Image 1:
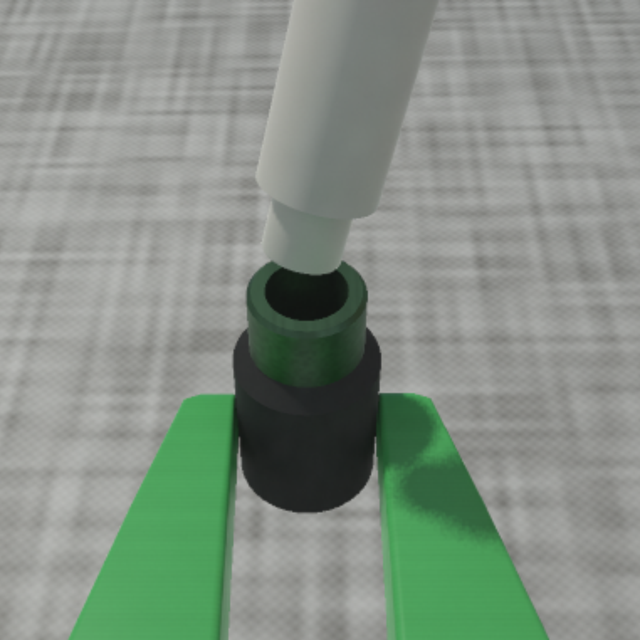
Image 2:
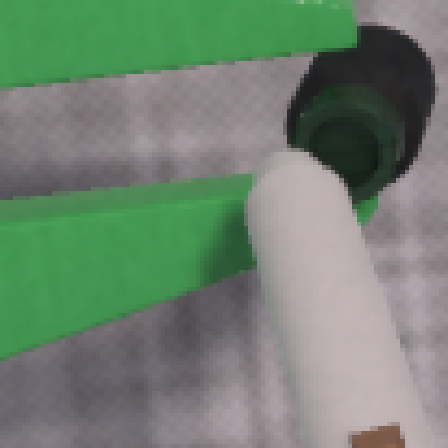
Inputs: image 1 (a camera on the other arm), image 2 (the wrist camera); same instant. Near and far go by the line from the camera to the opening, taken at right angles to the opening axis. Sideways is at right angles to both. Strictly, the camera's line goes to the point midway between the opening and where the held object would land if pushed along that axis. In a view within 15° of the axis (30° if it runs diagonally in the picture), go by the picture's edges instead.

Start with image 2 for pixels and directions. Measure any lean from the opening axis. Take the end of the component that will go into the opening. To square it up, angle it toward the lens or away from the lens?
Away from the lens
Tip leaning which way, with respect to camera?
Toward the camera.
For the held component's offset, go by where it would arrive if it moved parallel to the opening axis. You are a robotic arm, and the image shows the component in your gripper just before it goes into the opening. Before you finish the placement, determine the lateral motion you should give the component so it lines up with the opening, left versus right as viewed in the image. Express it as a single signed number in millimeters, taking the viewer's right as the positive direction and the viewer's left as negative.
+3.5 mm
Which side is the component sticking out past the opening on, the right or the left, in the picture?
left
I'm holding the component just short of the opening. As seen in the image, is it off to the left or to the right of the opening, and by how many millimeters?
To the left, 3.5 mm
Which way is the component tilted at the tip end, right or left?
Left
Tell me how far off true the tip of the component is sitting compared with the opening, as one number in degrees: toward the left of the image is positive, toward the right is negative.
20°
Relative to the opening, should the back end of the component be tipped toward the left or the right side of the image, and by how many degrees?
Toward the left side, 20 degrees
